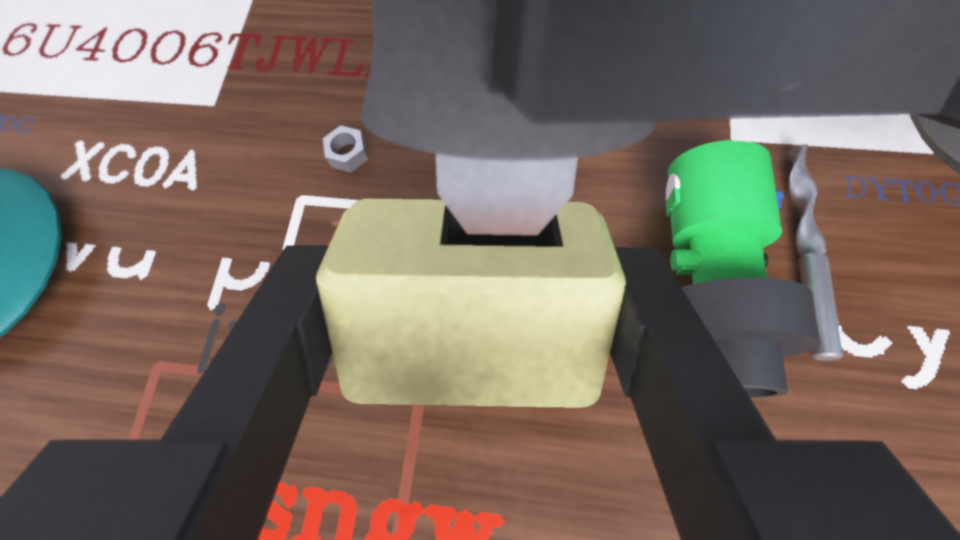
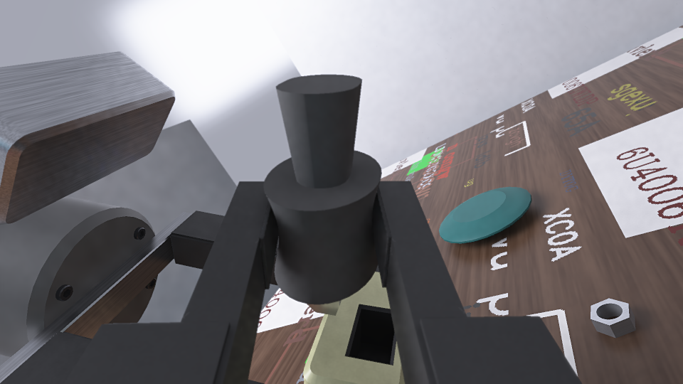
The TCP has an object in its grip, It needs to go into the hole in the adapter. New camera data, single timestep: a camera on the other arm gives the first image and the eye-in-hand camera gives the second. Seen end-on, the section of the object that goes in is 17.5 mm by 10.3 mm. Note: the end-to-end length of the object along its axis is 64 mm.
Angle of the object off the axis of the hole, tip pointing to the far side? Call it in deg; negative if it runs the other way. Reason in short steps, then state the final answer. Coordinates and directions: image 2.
Tip at [330, 301]
50 mm back along its center line: [323, 141]
If it were straight, that would be at [324, 141]
The difference has a component of 0.0 px to the near side
At about 1.42 px/mm, that's 0.0 / 1.42 = 0.0 mm
Its rear end leans asin(0.0 / 50) = 0° that way
So: 0
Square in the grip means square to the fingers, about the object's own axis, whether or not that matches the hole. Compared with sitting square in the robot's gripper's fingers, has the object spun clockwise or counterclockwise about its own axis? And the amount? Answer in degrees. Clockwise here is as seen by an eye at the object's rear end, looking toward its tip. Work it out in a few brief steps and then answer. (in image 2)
Across its tip, its midline runs from [320, 300] to [339, 303]
Square in the fingers, that would run from [320, 302] to [339, 301]
So it's rolled about 16° clockwise
So: 16° clockwise
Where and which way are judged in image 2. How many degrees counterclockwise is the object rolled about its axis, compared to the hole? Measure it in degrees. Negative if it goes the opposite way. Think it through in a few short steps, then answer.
Across its tip, its midline runs from [320, 300] to [339, 303]
Matched to the hole, that would run from [320, 300] to [339, 303]
So it's rolled about 0°
So: 0
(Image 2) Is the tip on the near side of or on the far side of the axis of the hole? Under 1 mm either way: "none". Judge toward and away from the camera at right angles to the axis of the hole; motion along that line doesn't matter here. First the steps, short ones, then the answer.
Image 2: tip at [330, 301], hole at [374, 331]
Image 1: tip at [501, 223], hole at [500, 225]
Let g be the gap along the axis, d the offset away from image 2's camera, and s the offset to the right in image 2
s ≈ -13.2 mm
In image 2 it looks 7.4 mm out along the axis: 0.68 g + 0.73 d + 0.06 s = 7.4
In image 1 it looks 0.2 mm out along the axis: 0.85 g - 0.13 d + 0.51 s = 0.2
Solving: g = 8.6 mm, d = 3.2 mm
So: far side
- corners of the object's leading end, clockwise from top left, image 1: [468, 212], [534, 214], [537, 235], [467, 233]
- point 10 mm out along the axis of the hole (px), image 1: [503, 173]
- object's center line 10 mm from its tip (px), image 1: [504, 160]
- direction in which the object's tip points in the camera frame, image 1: [-0.01, 0.80, 0.60]
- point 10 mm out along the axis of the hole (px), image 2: [375, 306]
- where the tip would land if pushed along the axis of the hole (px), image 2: [330, 323]
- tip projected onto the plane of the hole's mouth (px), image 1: [499, 270]
